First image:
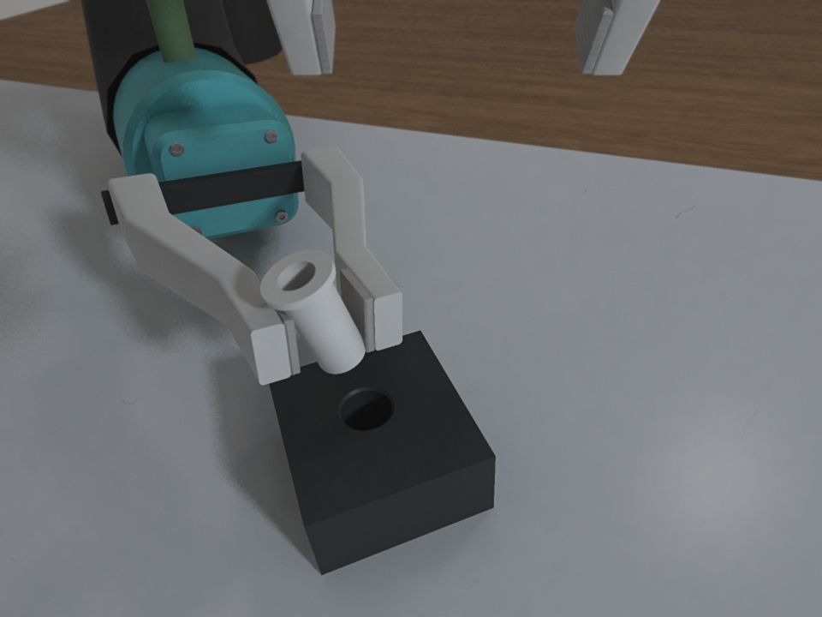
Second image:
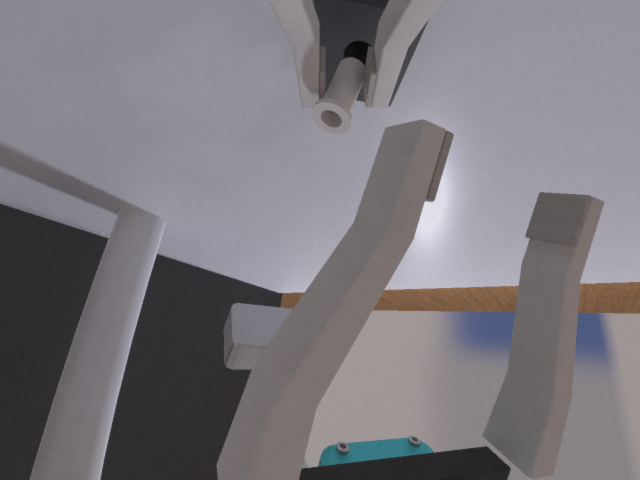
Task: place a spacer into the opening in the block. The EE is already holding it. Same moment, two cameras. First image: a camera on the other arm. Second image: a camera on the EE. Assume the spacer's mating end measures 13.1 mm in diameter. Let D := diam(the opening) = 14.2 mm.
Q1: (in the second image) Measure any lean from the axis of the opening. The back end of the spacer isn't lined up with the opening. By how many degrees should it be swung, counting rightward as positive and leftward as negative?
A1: +14°
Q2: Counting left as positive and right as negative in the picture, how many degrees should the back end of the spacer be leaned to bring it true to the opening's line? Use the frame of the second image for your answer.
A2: -14°
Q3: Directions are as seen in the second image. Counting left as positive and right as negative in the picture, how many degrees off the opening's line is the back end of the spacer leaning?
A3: 14°
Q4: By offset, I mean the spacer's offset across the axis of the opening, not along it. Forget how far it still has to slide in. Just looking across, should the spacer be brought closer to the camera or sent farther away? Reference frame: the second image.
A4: farther away
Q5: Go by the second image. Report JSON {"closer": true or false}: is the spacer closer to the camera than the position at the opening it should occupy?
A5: {"closer": true}
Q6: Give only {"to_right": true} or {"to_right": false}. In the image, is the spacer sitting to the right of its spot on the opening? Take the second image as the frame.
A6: {"to_right": false}
